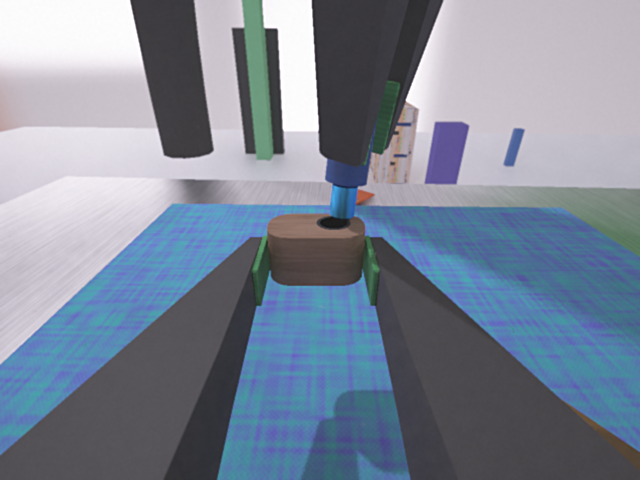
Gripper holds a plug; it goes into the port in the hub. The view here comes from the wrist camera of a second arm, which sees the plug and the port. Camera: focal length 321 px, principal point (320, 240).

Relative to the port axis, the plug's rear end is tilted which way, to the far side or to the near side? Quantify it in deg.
Far side, 5°
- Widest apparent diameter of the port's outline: 28 px
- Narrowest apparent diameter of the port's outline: 11 px
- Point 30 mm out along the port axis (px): (335, 139)
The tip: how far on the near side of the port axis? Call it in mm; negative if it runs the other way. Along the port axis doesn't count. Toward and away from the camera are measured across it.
-3
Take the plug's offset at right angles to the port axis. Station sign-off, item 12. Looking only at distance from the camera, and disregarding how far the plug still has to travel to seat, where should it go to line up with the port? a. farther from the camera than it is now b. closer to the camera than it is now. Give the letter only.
b
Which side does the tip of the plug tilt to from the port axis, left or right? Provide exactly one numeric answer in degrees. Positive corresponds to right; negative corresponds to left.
-5
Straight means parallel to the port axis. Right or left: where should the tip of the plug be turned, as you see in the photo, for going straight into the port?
right
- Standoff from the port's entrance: 1 mm
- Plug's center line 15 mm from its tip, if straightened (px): (342, 179)
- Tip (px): (341, 217)
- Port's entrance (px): (333, 222)
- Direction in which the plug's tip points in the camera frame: [-0.10, 0.92, 0.39]
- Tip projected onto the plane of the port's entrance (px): (341, 219)
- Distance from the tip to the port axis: 4 mm
